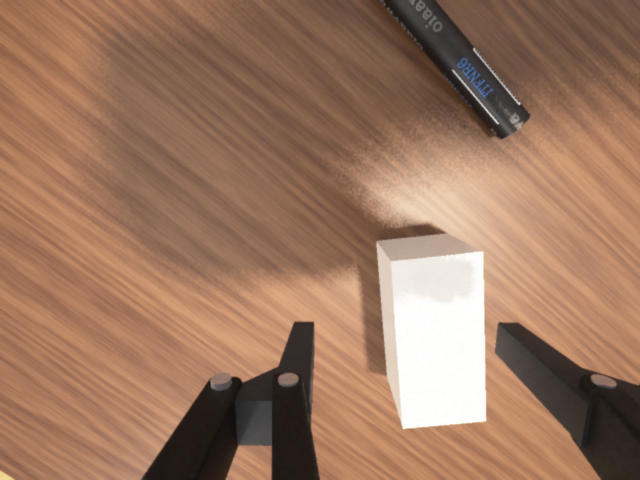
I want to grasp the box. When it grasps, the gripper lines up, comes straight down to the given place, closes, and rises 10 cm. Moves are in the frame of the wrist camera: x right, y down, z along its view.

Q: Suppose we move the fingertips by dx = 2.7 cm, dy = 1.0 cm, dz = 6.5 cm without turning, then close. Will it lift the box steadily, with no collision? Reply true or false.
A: true

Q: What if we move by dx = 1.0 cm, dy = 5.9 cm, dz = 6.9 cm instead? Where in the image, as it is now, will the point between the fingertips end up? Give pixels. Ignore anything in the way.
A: [392, 413]

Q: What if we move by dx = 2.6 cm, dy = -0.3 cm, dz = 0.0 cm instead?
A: [483, 328]
